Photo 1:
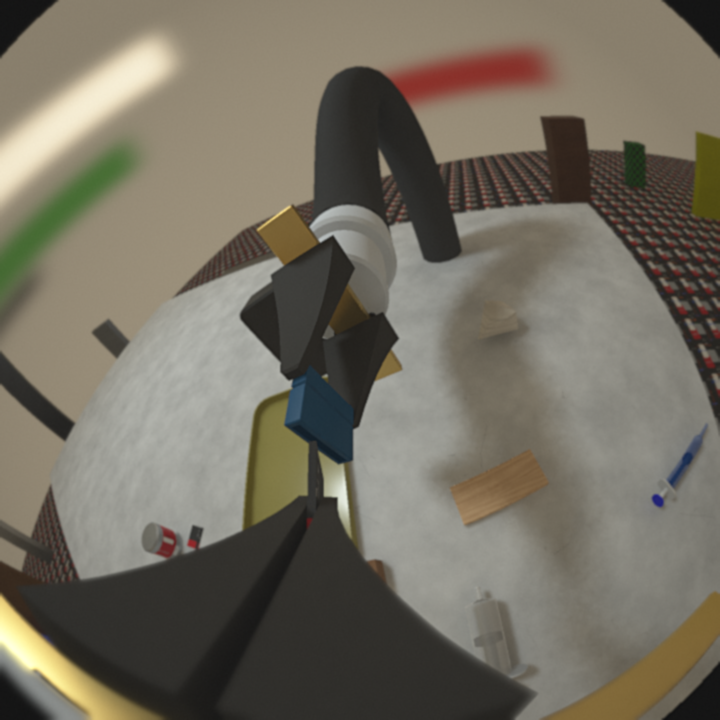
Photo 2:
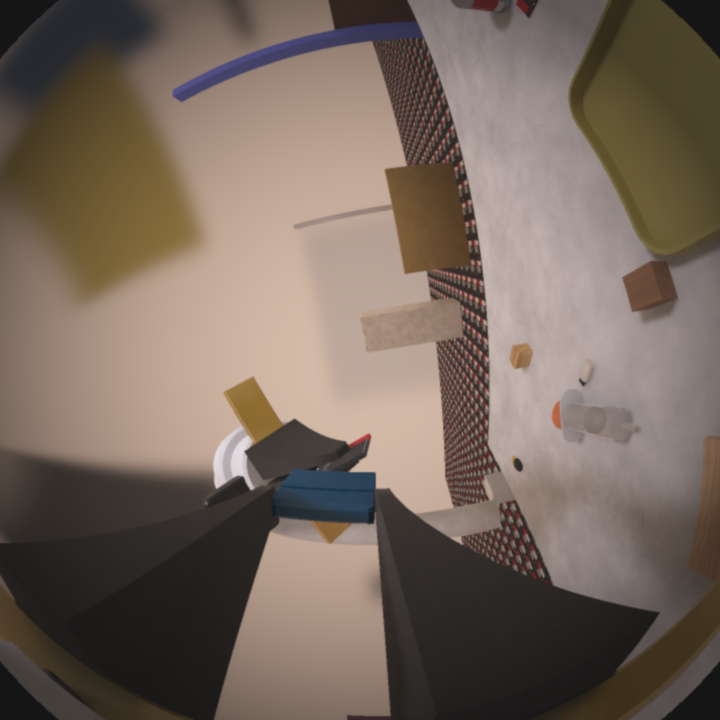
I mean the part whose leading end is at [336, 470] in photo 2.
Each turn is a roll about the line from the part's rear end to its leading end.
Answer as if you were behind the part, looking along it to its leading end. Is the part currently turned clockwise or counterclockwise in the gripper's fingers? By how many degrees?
0°
